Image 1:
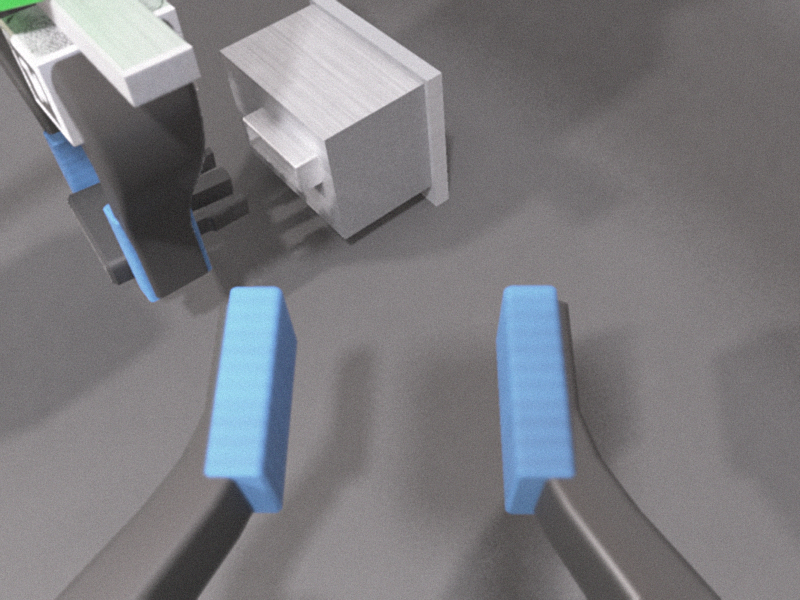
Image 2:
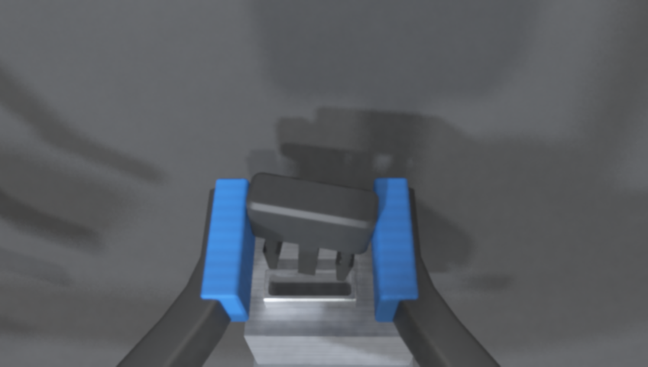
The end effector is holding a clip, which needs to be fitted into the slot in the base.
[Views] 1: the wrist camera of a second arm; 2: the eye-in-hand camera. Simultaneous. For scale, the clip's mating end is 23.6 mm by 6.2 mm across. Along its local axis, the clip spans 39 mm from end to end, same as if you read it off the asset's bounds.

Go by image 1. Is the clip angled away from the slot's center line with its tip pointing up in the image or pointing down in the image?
down
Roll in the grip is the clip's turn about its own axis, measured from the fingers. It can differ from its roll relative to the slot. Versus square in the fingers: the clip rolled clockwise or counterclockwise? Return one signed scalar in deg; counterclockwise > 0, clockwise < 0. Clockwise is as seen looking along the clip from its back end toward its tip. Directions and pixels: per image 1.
-9
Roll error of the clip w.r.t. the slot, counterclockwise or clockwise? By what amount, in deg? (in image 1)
clockwise, 9 degrees
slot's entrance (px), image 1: (271, 155)
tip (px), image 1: (229, 179)
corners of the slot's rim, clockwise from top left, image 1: (245, 123), (293, 168), (299, 188), (251, 143)
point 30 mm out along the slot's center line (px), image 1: (174, 210)
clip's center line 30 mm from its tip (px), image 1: (122, 226)
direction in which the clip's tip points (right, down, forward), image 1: [0.83, -0.45, 0.34]
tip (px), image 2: (308, 264)
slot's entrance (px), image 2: (309, 284)
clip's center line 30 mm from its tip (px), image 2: (311, 215)
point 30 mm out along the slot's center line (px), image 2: (304, 237)
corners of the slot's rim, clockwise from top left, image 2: (269, 273), (351, 273), (351, 296), (267, 295)
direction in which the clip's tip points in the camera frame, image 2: [-0.04, 0.50, 0.87]
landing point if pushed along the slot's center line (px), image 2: (310, 283)
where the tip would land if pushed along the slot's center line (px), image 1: (271, 155)
